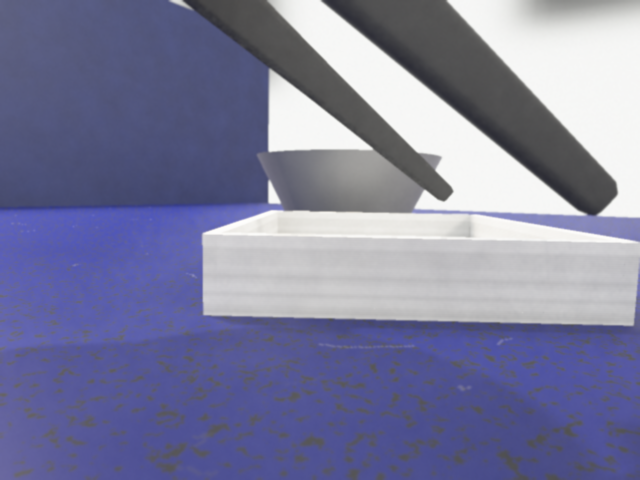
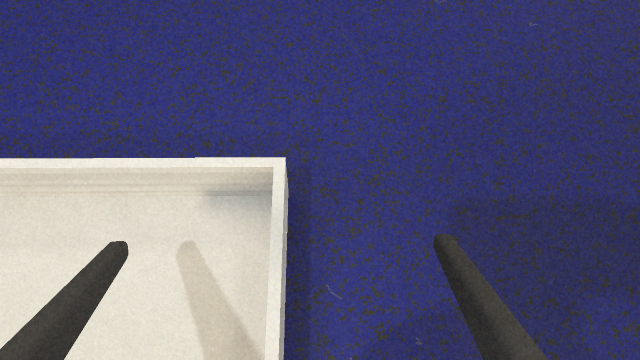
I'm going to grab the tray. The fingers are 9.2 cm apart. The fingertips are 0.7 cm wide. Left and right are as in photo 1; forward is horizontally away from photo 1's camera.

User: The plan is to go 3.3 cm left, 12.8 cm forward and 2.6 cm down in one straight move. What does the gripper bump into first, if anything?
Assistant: The tray
